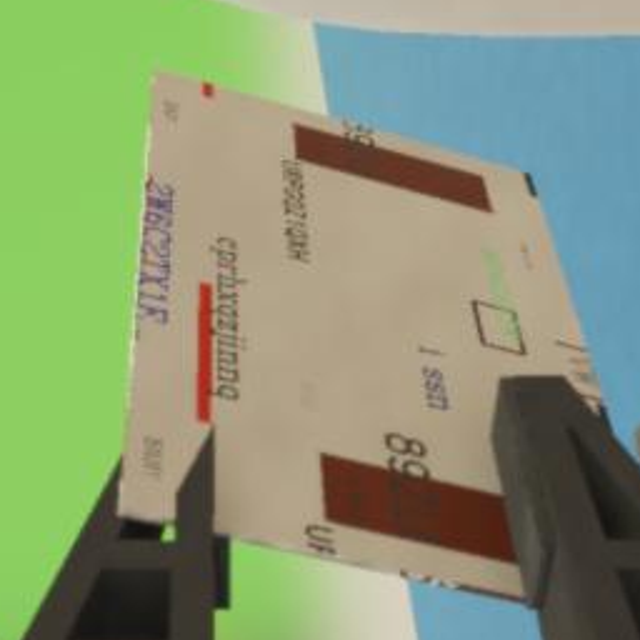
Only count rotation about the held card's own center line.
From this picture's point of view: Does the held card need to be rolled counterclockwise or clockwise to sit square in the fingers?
counterclockwise
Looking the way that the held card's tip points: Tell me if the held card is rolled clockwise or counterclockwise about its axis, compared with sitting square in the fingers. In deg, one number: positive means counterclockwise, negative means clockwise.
-17
